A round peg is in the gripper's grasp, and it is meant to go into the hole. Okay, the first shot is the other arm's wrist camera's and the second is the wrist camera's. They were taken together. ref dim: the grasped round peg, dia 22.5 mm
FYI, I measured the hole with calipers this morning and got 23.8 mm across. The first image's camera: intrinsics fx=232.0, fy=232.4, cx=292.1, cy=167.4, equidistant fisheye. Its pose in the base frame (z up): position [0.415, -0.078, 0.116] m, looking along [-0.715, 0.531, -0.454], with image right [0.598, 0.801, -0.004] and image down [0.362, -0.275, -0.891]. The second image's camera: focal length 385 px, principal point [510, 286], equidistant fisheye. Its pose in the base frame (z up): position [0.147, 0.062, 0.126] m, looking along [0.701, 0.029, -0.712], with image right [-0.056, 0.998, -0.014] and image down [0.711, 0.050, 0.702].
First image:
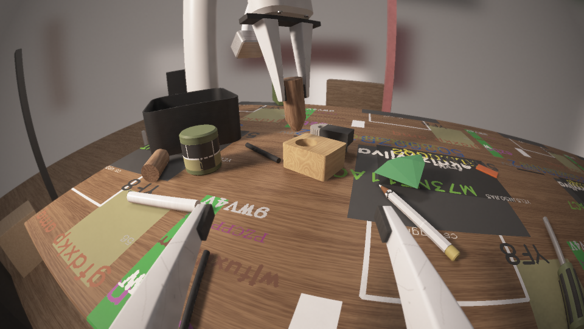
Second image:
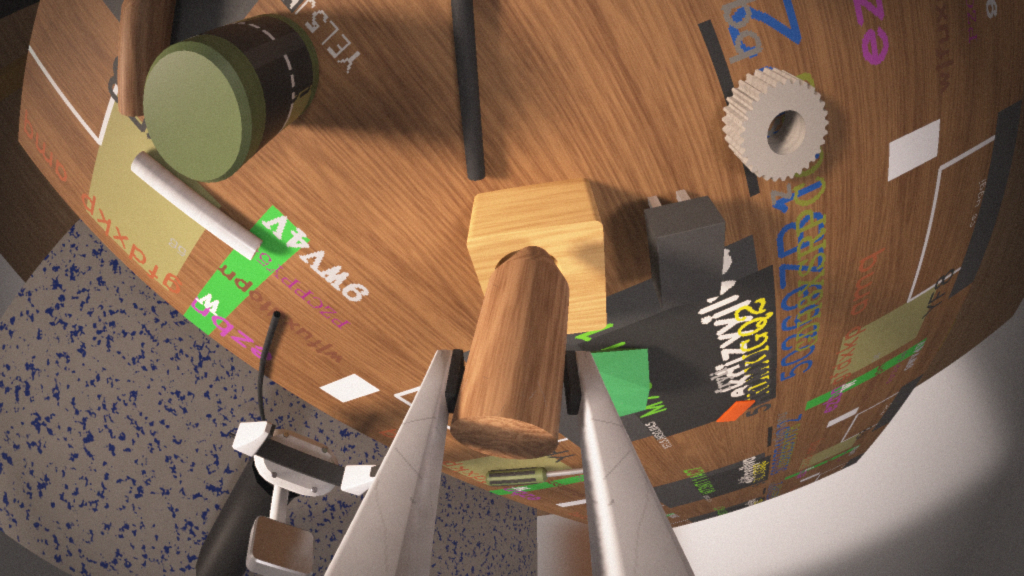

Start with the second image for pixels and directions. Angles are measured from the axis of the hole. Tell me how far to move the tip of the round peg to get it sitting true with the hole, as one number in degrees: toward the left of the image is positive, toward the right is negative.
8°
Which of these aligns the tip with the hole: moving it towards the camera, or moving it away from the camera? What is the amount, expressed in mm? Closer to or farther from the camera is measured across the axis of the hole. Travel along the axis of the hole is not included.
Away, 16.2 mm
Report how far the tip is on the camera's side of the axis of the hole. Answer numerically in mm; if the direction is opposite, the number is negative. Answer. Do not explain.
16.2
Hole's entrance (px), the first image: [306, 142]
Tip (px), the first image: [296, 129]
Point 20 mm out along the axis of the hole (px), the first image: [306, 124]
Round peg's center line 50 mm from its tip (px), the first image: [292, 85]
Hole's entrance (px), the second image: [528, 275]
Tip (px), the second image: [533, 258]
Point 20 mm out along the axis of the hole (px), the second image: [529, 319]
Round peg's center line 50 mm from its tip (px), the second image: [508, 410]
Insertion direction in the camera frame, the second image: [0.01, -0.70, 0.71]
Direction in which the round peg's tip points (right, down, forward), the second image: [0.15, -0.70, 0.70]
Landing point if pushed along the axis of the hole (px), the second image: [532, 238]
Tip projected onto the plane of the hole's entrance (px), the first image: [296, 138]
